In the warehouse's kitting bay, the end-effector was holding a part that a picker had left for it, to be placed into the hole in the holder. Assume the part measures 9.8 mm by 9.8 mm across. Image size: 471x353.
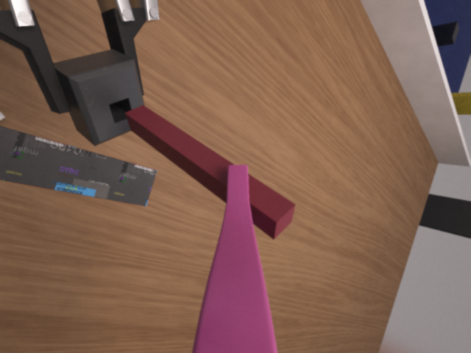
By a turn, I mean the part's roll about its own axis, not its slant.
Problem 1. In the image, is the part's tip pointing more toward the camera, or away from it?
away
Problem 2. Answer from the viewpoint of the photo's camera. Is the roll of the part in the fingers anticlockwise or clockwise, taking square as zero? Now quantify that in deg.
0 degrees
